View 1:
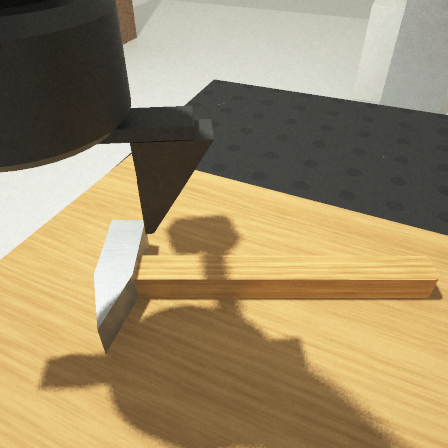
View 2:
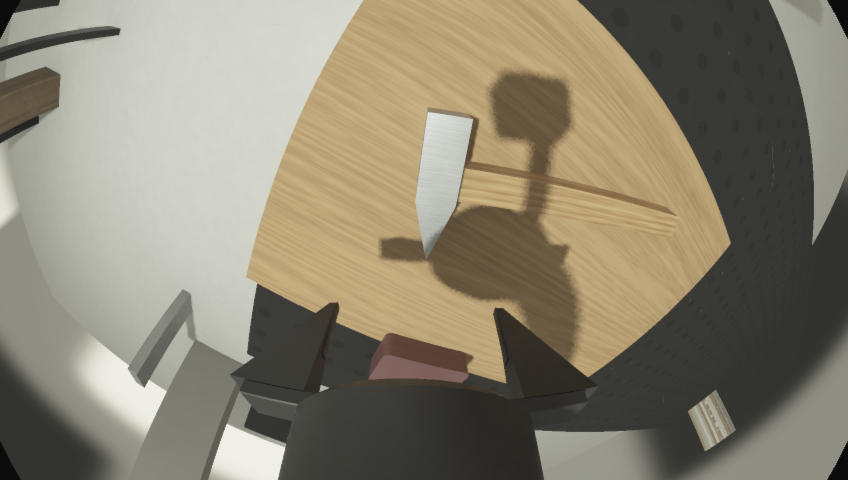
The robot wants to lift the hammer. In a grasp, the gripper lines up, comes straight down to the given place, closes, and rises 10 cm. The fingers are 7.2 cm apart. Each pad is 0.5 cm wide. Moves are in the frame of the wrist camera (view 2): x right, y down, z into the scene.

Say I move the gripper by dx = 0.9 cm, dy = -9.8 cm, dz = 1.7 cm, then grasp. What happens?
It's held firmly, and lifts cleanly.

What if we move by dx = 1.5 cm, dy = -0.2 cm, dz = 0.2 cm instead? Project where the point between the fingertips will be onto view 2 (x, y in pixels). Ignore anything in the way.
(449, 303)

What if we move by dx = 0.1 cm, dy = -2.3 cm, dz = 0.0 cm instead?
(417, 258)
